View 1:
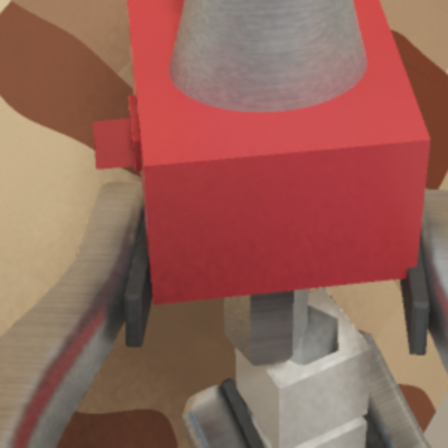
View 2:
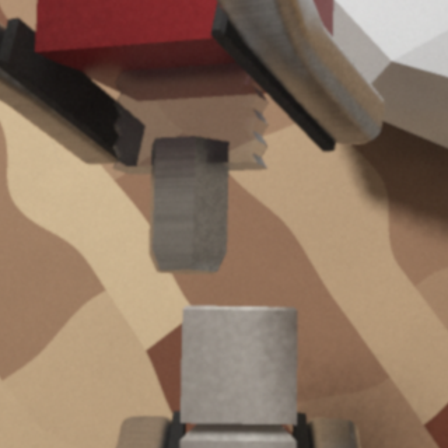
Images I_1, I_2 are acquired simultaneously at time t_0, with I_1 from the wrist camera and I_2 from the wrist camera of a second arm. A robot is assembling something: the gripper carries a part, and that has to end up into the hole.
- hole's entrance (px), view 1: (302, 333)
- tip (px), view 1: (265, 342)
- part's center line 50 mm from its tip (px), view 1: (268, 7)
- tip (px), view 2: (186, 272)
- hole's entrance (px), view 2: (240, 309)
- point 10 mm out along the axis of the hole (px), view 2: (241, 225)
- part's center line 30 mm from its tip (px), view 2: (192, 22)
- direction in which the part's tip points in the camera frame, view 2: [-0.02, 1.00, -0.08]
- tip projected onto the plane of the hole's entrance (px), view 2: (186, 307)
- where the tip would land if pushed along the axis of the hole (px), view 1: (266, 364)
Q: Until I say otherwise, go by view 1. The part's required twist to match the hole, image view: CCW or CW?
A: CCW
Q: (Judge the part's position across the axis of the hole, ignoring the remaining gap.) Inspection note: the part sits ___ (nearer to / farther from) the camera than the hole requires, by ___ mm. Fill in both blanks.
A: Nearer to, 5.0 mm
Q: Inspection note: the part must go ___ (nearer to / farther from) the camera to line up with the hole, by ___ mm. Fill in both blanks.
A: Farther from, 5.0 mm
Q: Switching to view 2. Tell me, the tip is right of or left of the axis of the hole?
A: left
